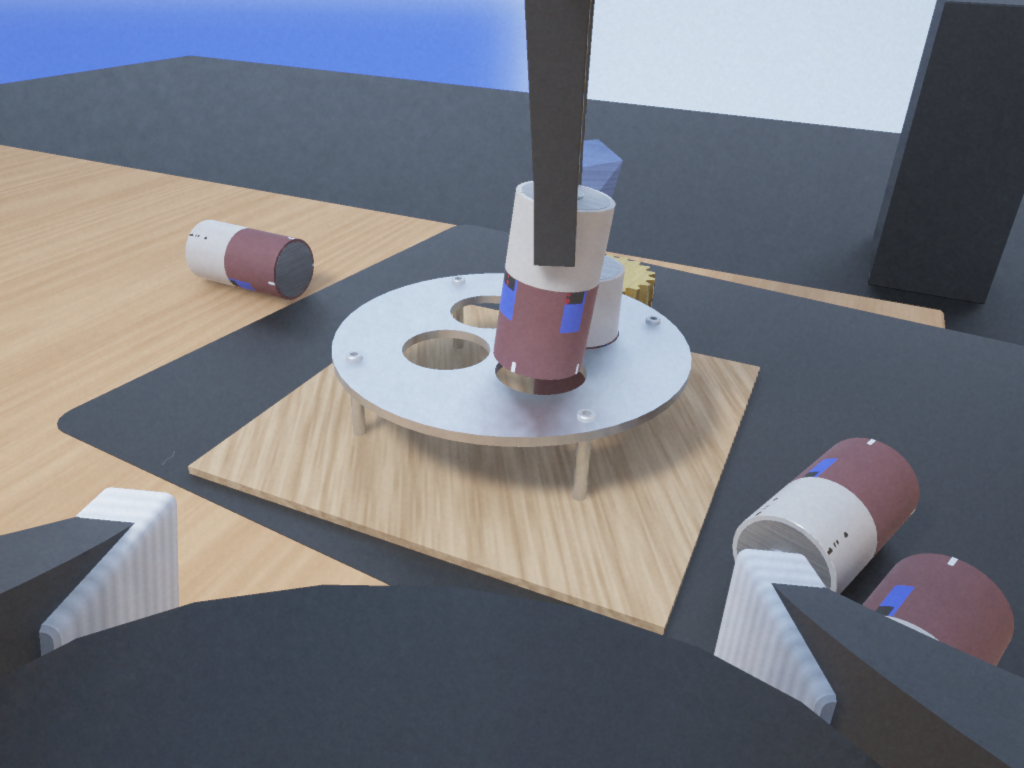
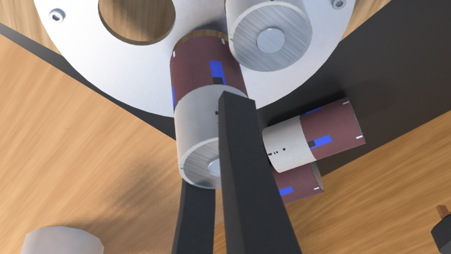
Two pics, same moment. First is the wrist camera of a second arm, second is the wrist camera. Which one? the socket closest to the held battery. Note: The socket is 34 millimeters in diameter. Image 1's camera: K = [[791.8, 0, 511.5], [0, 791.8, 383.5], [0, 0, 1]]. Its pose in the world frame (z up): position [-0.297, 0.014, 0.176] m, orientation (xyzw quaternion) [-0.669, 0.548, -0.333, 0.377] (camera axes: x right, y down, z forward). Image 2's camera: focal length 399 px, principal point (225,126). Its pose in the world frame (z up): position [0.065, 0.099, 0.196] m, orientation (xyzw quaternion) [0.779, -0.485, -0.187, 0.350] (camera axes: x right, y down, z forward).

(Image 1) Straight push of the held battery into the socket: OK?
Not yet. Swing the held battery's rear end 6.0 deg left, pivoting on its tip. Shift the held battery 1.5 mm right and 0.7 mm towards the camera. Then guide it straight in.
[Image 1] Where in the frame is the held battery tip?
(537,358)
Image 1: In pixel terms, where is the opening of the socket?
(540,371)
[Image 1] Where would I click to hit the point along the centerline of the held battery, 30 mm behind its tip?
(550,282)
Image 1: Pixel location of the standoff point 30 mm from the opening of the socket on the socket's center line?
(545,296)
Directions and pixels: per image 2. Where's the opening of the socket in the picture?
(206,59)
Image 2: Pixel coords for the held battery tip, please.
(203,63)
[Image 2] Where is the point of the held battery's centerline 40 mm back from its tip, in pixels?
(214,124)
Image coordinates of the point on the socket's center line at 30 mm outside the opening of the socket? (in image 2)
(207,100)
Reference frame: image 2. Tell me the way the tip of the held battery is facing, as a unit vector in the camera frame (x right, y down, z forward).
[-0.15, -0.74, 0.66]
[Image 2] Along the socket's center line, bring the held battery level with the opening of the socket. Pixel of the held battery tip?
(203,57)
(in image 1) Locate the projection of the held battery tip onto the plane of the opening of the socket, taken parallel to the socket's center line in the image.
(537,370)
